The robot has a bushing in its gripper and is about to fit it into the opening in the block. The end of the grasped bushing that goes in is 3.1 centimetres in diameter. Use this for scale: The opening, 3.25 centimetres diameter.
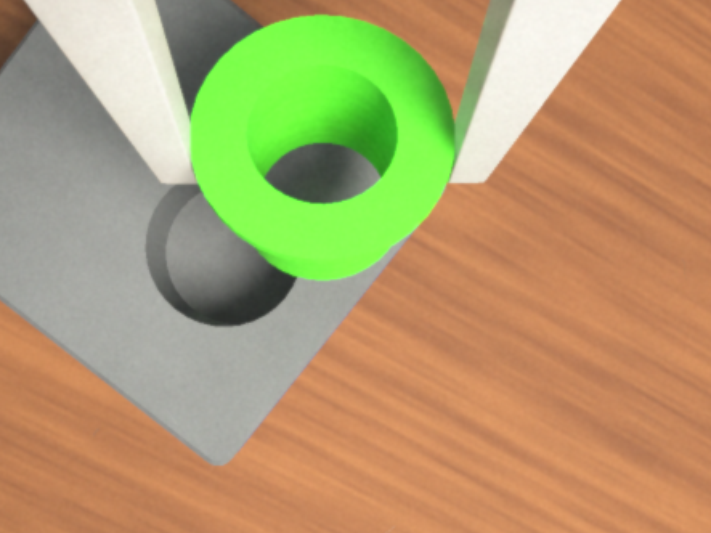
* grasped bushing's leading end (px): [322, 201]
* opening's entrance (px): [224, 248]
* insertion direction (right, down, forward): [0.01, -0.08, 1.00]
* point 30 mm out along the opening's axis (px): [204, 237]
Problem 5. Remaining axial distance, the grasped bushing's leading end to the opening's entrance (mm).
Hard to tell when looking along the axis: about 8 to 26 mm. A look from the side would help.
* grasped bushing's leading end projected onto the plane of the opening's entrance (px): [322, 209]
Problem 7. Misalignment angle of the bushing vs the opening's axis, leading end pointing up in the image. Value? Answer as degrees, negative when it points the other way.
-17
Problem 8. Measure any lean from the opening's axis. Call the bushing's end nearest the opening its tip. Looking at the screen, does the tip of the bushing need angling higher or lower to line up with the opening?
Higher
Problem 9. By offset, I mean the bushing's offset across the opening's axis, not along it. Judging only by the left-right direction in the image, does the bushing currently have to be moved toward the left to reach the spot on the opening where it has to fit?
Yes
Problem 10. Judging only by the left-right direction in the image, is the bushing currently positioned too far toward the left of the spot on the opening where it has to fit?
No
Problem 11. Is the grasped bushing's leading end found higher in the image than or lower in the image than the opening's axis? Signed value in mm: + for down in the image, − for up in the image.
-7.8
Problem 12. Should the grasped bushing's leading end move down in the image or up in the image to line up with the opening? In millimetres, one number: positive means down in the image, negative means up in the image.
7.8
